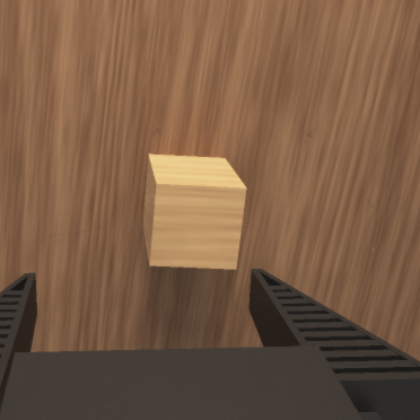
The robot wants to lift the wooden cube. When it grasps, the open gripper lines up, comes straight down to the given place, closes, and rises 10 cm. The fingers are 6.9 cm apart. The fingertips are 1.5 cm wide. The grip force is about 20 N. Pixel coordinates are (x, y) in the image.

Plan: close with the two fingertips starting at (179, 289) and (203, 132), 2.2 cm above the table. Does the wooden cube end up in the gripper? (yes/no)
yes
